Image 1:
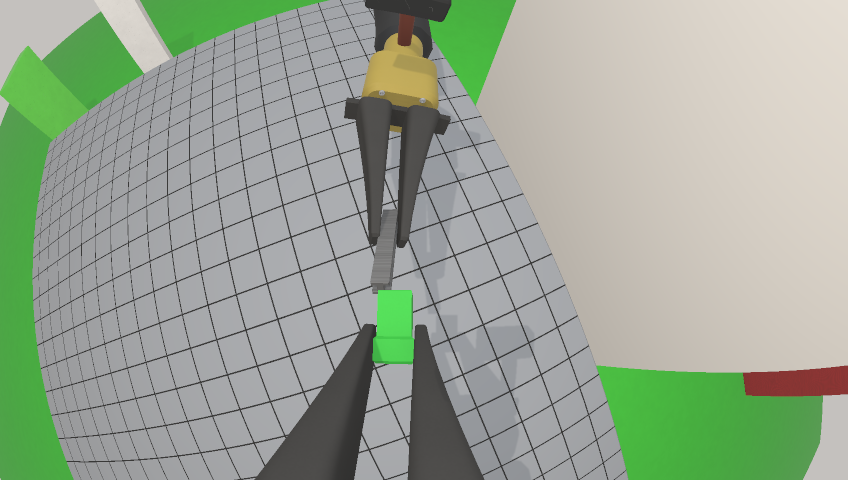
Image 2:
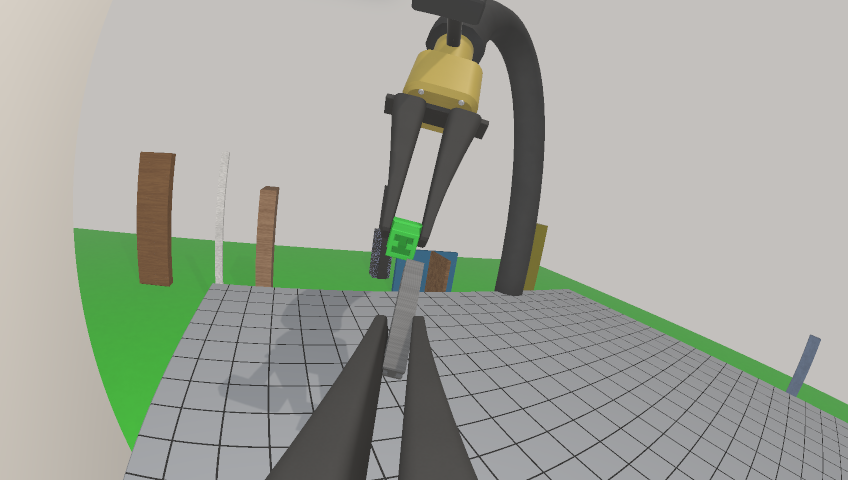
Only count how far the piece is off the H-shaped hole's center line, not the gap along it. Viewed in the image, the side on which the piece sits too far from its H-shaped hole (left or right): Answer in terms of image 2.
Right

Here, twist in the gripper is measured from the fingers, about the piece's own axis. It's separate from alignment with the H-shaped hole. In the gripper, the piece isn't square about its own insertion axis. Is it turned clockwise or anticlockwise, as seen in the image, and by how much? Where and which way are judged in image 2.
clockwise, 15.1°

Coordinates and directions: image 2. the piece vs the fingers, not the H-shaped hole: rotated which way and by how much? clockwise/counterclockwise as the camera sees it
clockwise, 15.1°

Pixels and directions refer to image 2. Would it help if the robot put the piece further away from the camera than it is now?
No

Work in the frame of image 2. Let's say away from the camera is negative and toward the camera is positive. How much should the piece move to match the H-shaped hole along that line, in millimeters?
+10 mm

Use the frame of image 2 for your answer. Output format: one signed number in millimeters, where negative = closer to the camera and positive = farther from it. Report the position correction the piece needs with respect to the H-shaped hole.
-10

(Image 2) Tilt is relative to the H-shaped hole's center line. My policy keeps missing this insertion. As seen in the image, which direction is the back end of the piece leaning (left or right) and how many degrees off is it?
Left, 4.5 degrees

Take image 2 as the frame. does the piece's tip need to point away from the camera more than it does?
yes
